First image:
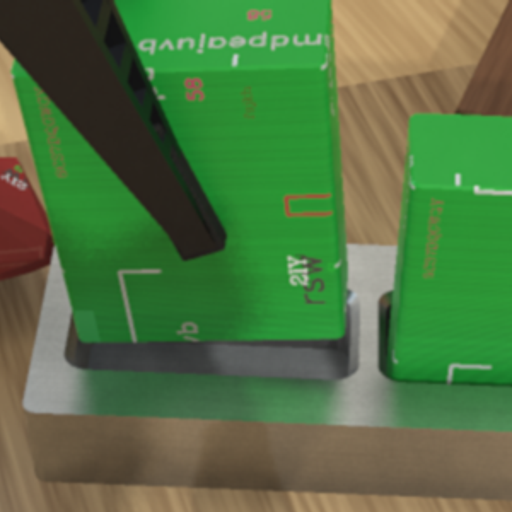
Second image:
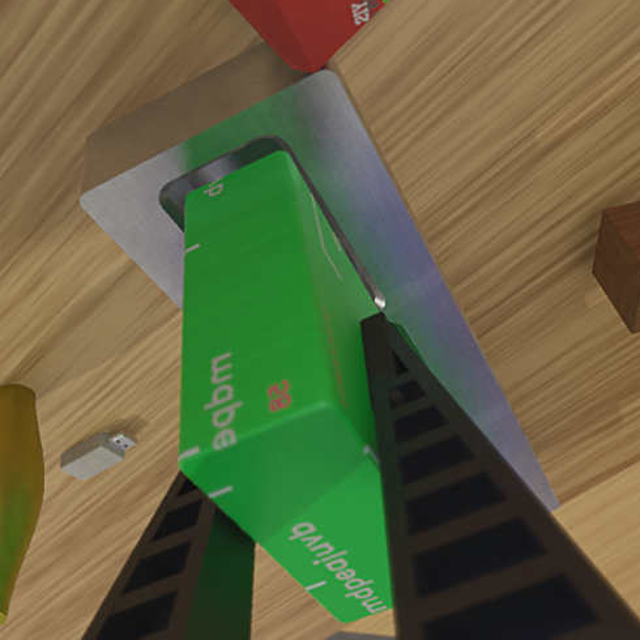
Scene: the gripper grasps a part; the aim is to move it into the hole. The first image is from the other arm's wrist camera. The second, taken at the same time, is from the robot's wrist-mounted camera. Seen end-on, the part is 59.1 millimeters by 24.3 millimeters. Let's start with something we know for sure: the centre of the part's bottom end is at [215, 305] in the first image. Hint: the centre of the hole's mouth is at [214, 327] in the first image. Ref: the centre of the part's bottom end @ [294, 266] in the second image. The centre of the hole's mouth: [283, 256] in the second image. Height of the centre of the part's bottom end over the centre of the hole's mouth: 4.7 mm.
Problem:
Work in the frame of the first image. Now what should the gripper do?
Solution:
Tilt the part's tail end 6° to the right, pivoting on its leading end. Move the part 2.1 mm toward the viewer. Then slide it straight in.
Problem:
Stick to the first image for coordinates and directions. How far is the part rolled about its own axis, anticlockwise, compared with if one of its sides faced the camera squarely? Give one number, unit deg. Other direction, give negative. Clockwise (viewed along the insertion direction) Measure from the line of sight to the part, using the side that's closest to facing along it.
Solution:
-11
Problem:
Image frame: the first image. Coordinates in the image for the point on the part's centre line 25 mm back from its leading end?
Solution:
[201, 214]
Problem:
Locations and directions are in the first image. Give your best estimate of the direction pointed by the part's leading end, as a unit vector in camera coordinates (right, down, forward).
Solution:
[0.07, 0.60, 0.80]
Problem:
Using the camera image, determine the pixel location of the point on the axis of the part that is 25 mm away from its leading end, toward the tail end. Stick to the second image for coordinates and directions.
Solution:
[306, 343]
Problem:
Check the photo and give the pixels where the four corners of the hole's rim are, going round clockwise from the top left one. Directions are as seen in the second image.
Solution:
[162, 194], [273, 138], [381, 306], [291, 347]
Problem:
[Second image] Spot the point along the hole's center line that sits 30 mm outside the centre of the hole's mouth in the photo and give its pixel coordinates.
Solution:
[303, 354]
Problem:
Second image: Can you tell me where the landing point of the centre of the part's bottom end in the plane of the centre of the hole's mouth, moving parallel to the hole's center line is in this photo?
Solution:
[291, 252]
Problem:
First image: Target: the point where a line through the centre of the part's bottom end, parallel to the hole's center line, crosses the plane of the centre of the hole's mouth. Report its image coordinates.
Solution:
[215, 320]
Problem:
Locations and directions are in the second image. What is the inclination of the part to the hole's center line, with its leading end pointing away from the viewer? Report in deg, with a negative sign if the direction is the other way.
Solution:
5
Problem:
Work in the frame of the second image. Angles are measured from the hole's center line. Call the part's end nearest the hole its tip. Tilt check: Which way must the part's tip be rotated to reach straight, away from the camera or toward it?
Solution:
The tip must be rotated 5° toward the camera.
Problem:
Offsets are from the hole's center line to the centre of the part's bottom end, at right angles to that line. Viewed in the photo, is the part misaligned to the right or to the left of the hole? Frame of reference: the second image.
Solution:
Right
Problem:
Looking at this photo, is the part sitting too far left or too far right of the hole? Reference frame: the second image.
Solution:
It's sitting too far right.
